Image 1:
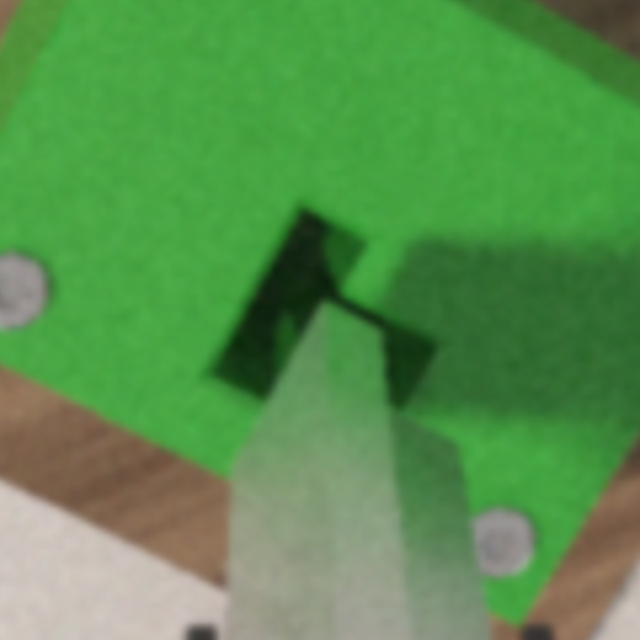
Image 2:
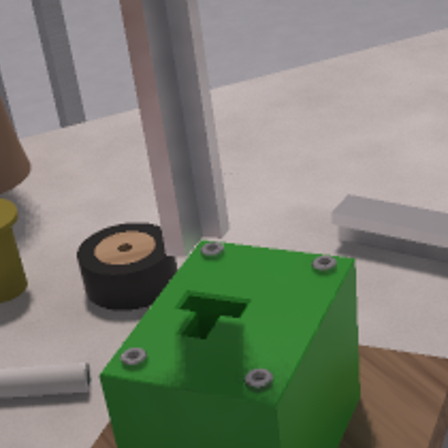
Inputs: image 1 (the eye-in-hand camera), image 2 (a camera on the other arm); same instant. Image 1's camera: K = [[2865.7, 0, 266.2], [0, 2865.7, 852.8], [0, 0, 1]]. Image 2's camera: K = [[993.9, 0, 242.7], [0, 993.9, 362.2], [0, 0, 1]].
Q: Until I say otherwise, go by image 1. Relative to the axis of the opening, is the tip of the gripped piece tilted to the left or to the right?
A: right
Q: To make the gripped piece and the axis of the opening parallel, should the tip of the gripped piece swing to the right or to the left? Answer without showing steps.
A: left
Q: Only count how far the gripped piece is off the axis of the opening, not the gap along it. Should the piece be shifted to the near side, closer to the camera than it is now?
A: Yes
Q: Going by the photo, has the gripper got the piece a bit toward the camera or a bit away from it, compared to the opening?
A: A bit away from the camera, 0.8 mm.
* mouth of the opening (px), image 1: (340, 338)
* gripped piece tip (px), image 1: (361, 426)
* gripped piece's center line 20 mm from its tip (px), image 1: (368, 526)
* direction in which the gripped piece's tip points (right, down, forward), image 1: [0.01, -0.44, 0.90]
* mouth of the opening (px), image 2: (205, 315)
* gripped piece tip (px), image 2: (188, 241)
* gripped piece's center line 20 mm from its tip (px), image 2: (173, 148)
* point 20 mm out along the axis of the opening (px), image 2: (192, 235)
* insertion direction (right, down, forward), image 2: [0.10, 0.78, 0.62]
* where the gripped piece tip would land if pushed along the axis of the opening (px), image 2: (200, 315)
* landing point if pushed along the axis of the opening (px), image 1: (335, 351)
